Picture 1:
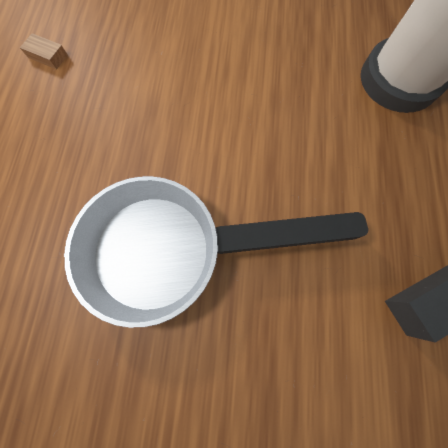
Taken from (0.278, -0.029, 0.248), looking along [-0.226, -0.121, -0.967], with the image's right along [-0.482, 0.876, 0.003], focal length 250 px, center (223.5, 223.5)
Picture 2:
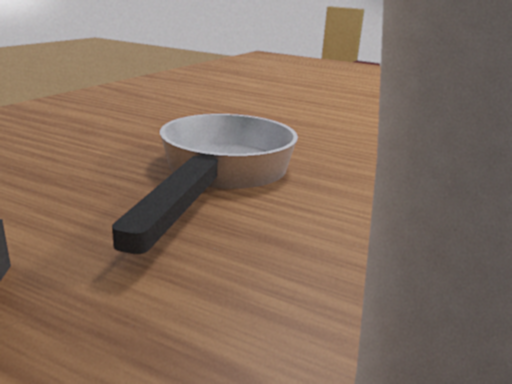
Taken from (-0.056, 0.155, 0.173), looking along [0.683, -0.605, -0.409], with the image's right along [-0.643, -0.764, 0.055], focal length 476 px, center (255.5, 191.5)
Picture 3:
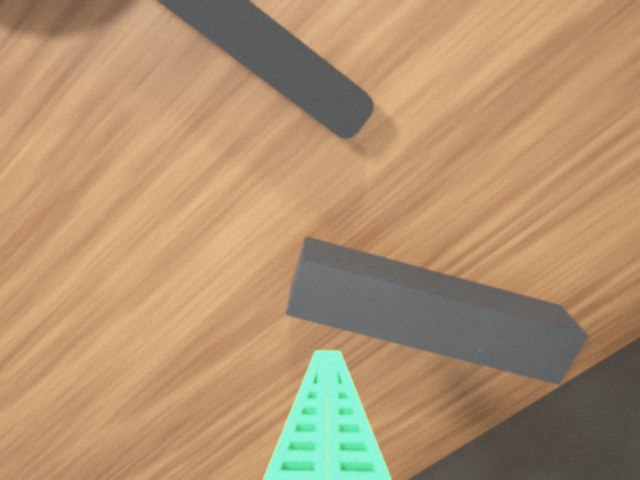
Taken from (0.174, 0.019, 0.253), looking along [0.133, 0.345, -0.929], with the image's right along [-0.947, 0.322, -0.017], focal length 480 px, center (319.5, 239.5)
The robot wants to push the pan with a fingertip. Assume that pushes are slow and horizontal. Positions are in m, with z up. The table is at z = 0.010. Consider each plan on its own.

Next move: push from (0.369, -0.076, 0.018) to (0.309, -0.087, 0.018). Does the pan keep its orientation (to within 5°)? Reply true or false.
true

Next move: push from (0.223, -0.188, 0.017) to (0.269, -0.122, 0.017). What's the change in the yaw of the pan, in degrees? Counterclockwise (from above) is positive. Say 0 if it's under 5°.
16

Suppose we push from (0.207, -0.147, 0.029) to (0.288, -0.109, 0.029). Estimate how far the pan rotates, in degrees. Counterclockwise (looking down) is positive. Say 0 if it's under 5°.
32

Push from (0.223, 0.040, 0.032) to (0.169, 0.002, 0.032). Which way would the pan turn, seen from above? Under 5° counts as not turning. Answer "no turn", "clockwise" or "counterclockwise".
counterclockwise

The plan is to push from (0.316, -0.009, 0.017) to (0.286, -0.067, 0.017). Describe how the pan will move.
It slides along with almost no turn.

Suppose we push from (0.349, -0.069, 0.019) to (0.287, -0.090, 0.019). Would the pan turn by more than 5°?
No.

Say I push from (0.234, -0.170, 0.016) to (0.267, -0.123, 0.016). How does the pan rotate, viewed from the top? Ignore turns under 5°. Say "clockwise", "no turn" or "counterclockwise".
counterclockwise

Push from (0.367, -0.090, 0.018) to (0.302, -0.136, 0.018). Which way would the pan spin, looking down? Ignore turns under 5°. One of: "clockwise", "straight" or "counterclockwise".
clockwise

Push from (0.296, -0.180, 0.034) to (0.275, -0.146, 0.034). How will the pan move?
It slides, and turns clockwise by about 10° (seen from above).

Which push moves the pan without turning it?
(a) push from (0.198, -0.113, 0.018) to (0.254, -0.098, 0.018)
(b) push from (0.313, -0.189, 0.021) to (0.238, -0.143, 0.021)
(a)

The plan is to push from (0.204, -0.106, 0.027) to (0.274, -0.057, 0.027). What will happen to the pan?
It slides, and turns clockwise by about 40° (seen from above).

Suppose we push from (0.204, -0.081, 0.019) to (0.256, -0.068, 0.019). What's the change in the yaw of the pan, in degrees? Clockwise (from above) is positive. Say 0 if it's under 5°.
22
